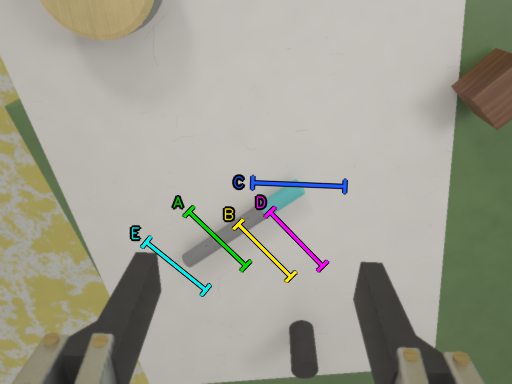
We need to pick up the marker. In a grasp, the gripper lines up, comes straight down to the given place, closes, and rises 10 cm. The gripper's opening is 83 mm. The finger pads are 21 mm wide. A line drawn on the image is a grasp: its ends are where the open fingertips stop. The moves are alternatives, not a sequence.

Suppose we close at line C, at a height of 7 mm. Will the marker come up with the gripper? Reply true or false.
false

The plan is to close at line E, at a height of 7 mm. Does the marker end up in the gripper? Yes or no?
No

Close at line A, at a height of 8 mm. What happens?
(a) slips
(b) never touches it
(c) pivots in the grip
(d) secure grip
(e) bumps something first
d
